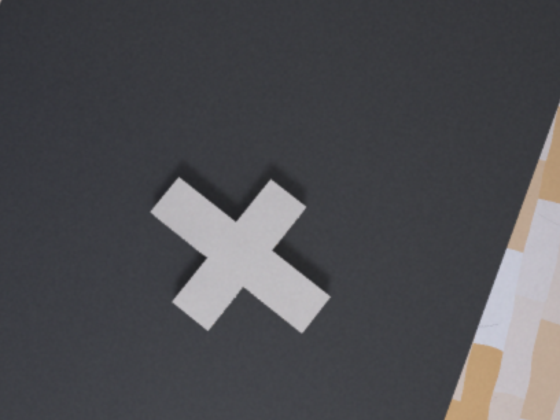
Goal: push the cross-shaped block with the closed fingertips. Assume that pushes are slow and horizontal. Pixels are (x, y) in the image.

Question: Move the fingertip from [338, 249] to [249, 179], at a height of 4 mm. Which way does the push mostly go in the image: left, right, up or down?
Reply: left

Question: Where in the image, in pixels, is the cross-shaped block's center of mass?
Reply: [239, 254]

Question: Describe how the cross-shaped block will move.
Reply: It slides, and turns counterclockwise by about 40° (seen from above).
